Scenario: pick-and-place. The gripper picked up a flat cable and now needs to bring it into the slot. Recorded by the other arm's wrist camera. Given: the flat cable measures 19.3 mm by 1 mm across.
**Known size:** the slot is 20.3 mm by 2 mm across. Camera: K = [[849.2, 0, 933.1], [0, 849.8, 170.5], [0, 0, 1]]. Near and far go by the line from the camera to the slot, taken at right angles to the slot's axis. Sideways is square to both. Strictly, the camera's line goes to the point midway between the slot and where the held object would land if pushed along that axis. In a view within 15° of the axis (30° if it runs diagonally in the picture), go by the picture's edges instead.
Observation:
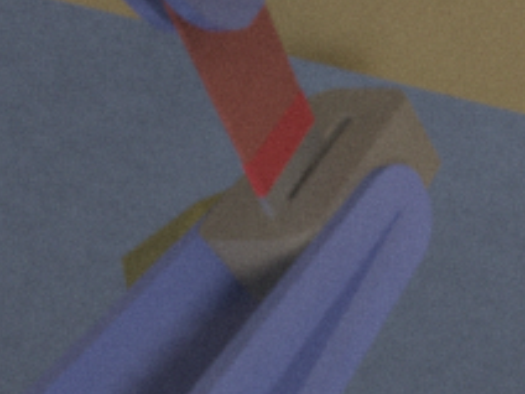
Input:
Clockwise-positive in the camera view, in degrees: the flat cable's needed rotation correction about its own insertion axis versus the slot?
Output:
9°

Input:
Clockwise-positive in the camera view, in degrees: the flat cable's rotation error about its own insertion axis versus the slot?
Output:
-9°

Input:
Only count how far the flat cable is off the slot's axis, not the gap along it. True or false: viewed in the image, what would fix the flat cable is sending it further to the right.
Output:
True

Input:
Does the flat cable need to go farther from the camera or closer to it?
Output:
Farther from the camera, by 4.7 mm.

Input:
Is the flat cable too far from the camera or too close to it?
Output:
Too close to the camera, by 4.7 mm.

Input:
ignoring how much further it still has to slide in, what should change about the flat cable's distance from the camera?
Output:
make it farther

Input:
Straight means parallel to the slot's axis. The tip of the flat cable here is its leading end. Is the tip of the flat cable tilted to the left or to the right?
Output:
The tip is tilted to the left.

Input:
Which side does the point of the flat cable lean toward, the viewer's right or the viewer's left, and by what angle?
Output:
The viewer's left, 8°

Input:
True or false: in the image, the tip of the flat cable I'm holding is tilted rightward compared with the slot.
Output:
False
